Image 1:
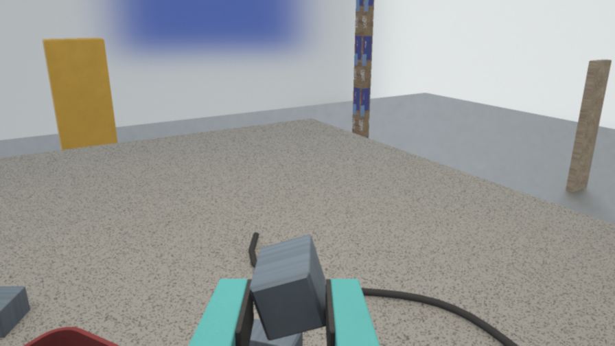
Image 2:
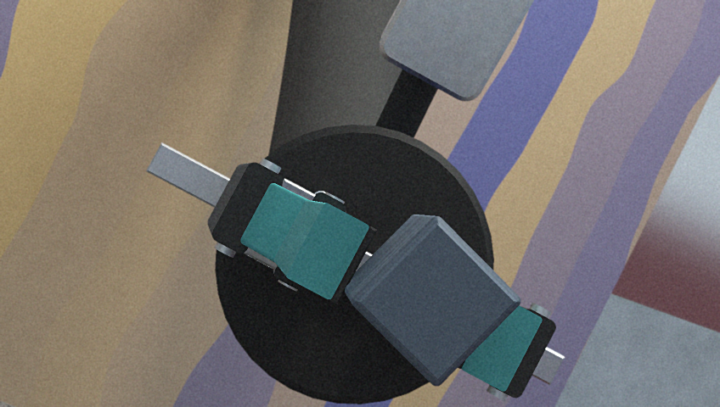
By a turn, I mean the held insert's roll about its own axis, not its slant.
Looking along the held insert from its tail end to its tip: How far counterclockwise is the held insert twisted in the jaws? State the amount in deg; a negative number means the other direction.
+17
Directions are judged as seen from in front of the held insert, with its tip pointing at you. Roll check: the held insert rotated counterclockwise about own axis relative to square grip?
no
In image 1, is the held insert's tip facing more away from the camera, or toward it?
away
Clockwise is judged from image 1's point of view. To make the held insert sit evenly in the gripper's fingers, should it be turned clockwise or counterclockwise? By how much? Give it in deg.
clockwise, 17°
